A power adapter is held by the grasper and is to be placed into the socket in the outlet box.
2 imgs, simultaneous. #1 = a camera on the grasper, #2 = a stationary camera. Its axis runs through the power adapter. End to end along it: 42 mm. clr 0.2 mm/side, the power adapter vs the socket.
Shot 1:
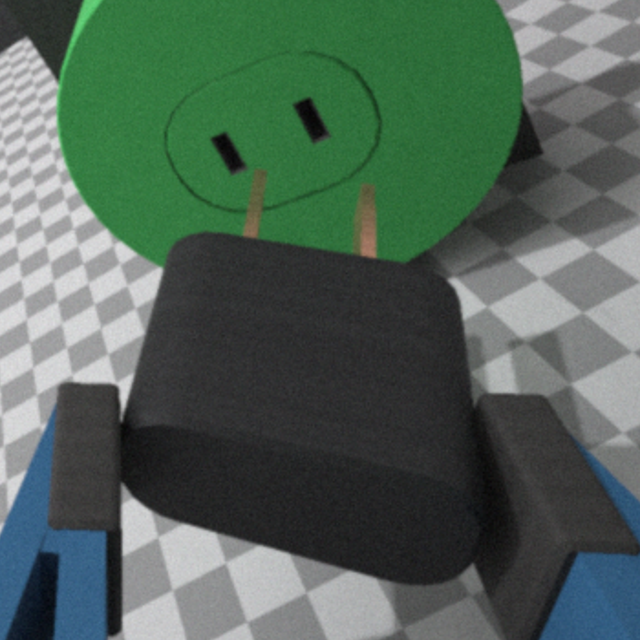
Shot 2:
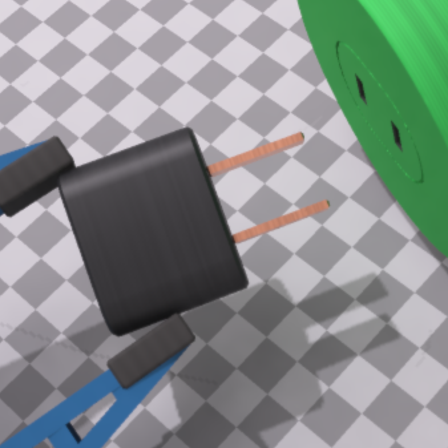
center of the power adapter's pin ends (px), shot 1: [310, 193]
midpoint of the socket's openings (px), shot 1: [269, 137]
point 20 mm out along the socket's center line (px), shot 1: [283, 222]
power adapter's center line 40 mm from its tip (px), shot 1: [286, 482]
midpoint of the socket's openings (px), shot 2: [378, 112]
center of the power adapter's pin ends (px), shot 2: [316, 170]
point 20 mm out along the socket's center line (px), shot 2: [282, 166]
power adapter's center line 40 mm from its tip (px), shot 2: [100, 251]
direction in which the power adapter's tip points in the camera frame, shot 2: [0.93, -0.34, 0.13]
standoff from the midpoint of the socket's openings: 0.0154 m
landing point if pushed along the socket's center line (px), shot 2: [389, 128]
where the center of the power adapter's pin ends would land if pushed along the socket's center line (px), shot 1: [296, 131]
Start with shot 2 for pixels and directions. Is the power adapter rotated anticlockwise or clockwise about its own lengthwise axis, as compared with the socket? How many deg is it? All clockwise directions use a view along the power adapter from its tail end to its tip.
clockwise, 29.2°
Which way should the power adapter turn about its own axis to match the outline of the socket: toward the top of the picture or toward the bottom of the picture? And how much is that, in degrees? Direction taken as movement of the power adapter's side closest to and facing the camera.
up, 29.2°
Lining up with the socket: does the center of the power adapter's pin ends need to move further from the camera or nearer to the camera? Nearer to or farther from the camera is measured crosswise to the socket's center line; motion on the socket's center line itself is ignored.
further
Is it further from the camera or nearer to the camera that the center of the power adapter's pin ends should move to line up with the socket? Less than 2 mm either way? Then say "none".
none
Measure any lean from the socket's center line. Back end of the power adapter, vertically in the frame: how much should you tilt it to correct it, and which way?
8.8°, down
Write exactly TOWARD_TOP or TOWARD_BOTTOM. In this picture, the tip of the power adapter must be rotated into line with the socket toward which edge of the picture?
TOWARD_TOP
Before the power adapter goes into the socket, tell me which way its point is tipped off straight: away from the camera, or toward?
Toward
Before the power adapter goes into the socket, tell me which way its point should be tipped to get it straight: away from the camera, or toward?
Away
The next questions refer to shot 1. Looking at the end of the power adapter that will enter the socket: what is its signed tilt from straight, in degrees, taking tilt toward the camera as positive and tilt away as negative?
2.4°
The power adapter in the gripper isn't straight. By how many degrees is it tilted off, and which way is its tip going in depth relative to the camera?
2.4°, tip toward the camera
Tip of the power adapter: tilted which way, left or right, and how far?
10.1° to the right
